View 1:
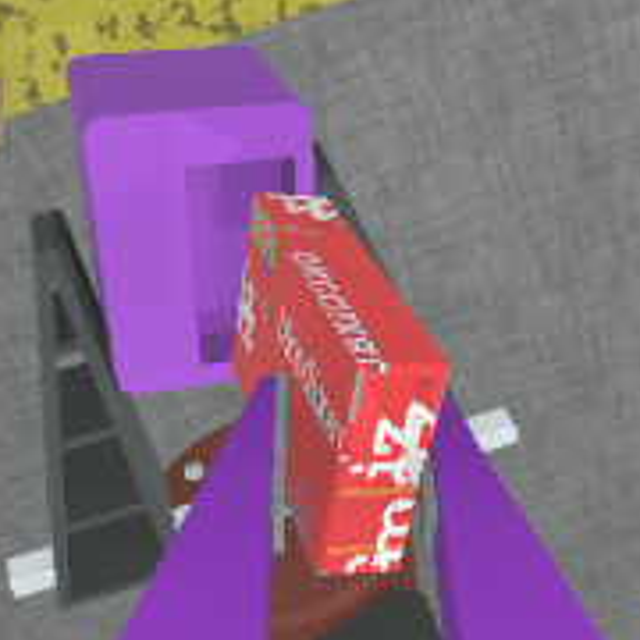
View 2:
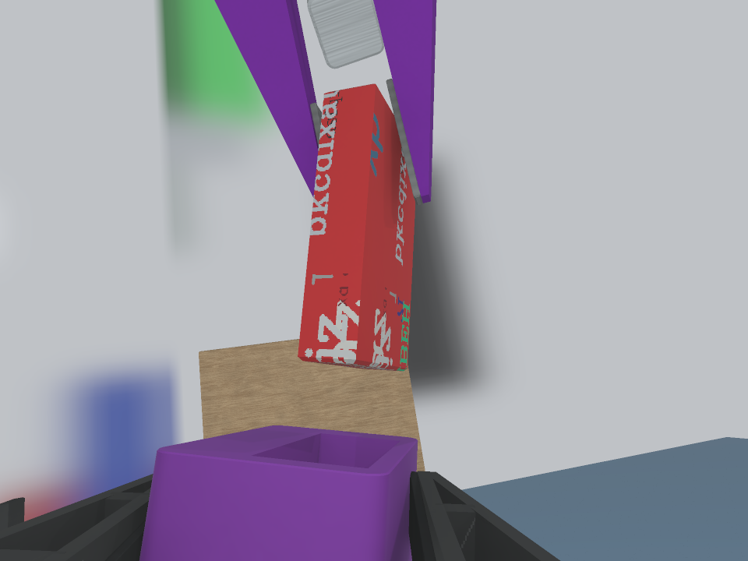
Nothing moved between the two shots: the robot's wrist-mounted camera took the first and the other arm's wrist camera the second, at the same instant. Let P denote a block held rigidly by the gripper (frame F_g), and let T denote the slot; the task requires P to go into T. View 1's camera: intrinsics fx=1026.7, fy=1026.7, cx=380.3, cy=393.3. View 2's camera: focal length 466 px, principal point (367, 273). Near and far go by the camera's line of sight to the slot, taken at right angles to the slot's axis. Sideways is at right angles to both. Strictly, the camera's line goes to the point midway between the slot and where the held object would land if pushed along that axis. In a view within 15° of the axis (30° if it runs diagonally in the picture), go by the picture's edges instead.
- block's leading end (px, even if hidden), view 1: (276, 282)
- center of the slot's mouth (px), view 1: (245, 265)
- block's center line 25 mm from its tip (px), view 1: (313, 352)
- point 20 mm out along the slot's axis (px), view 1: (270, 313)
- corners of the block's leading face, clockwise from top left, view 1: (257, 195), (319, 200), (292, 360), (235, 360)
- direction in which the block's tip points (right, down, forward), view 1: [-0.31, -0.51, 0.80]
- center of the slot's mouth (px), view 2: (339, 446)
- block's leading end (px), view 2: (359, 366)
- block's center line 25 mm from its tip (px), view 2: (366, 255)
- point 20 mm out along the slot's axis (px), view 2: (346, 347)
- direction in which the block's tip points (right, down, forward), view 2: [-0.07, 0.97, -0.22]
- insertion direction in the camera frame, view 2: [-0.07, 0.97, -0.22]
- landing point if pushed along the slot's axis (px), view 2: (353, 445)
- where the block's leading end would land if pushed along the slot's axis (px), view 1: (255, 245)

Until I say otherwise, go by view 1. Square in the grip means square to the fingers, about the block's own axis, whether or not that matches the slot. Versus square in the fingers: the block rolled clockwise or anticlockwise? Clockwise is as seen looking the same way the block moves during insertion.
clockwise

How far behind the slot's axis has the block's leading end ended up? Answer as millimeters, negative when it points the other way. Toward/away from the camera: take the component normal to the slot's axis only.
-2.8

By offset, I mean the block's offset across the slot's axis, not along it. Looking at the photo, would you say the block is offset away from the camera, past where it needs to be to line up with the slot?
No

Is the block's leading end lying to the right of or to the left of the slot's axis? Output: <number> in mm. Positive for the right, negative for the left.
3.4

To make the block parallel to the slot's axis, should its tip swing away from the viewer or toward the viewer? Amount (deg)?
0 degrees

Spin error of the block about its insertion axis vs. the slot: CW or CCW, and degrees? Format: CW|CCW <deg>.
CW 10
